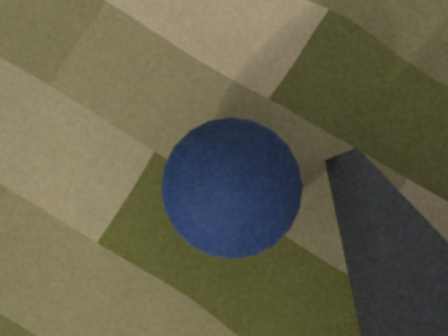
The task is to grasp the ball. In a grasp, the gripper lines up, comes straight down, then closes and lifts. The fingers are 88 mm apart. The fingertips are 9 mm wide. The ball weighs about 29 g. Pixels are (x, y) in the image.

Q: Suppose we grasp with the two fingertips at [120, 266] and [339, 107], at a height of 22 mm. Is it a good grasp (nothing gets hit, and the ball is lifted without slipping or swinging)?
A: Yes
